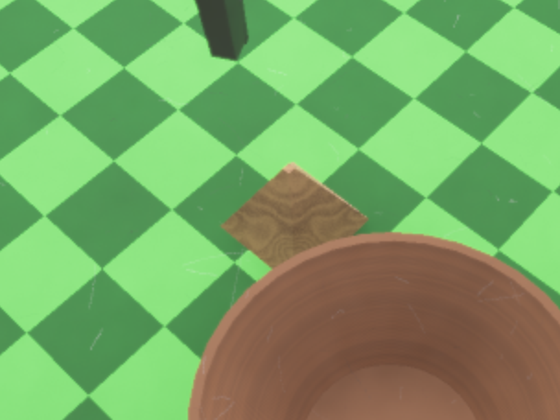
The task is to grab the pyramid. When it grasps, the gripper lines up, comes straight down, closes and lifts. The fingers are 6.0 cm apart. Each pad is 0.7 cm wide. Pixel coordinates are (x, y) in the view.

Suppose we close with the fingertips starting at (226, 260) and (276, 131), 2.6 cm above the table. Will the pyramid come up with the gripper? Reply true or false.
false
